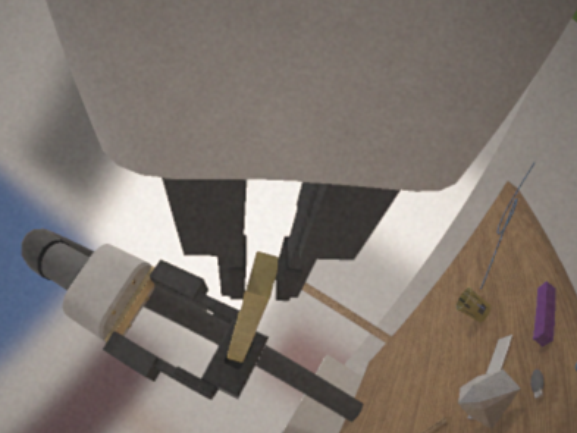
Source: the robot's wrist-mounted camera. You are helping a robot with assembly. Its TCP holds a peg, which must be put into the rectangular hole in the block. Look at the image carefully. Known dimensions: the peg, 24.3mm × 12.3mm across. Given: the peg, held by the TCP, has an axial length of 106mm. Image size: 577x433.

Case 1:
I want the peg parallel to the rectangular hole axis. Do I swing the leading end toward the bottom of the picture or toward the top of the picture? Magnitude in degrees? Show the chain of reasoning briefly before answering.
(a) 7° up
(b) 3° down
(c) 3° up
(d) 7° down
Leading end at [238, 345]
50 mm back along its center line: [247, 319]
If it were straight, that would be at [239, 328]
The difference has a component of 10.0 px toward the top of the picture
At about 1.56 px/mm, that's 10.0 / 1.56 = 6.4 mm
Its tail end leans asin(6.4 / 50) = 7° that way, so its leading end points toward the bottom of the picture
Final answer: a

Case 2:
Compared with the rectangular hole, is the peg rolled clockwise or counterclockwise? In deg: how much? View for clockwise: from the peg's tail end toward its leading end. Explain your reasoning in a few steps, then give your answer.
Across its leading end, its midline runs from [230, 343] to [246, 347]
Matched to the rectangular hole, that would run from [231, 341] to [246, 349]
So it's rolled about 13° counterclockwise
Final answer: 13° counterclockwise

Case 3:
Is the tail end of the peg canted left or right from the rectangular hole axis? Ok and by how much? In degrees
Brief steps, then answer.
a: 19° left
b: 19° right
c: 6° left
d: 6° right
Leading end at [238, 345]
50 mm back along its center line: [247, 319]
If it were straight, that would be at [239, 328]
The difference has a component of 8.2 px right
At about 1.62 px/mm, that's 8.2 / 1.62 = 5.1 mm
Its tail end leans asin(5.1 / 50) = 6° that way, so its leading end points left
Final answer: d

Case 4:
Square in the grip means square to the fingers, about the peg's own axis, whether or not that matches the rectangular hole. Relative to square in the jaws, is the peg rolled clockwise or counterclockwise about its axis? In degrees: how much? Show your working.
Across its leading end, its midline runs from [230, 343] to [246, 347]
Square in the fingers, that would run from [230, 344] to [246, 345]
So it's rolled about 13° clockwise
Final answer: 13° clockwise
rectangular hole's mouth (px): [238, 351]
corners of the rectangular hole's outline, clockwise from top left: [238, 333], [254, 341], [239, 370], [222, 362]
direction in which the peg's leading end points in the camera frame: [-0.12, 0.49, 0.86]
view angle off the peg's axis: 20°
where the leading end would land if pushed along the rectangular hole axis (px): [238, 351]
